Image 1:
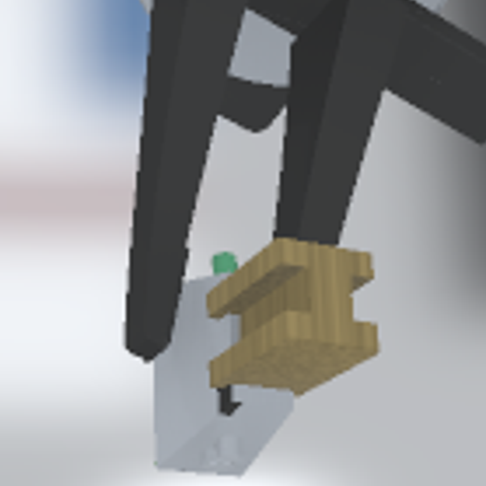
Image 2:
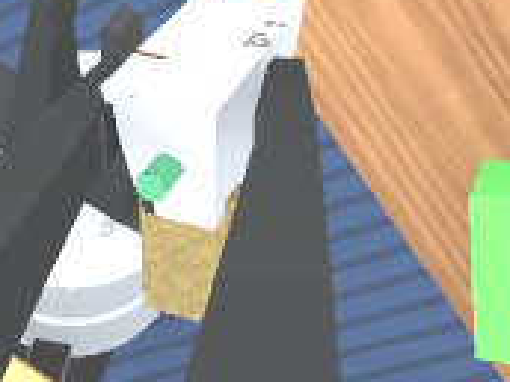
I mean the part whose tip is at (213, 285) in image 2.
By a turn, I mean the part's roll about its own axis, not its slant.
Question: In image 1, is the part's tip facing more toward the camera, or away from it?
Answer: toward

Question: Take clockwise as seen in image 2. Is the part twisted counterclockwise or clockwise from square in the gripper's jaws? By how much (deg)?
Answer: clockwise, 16°
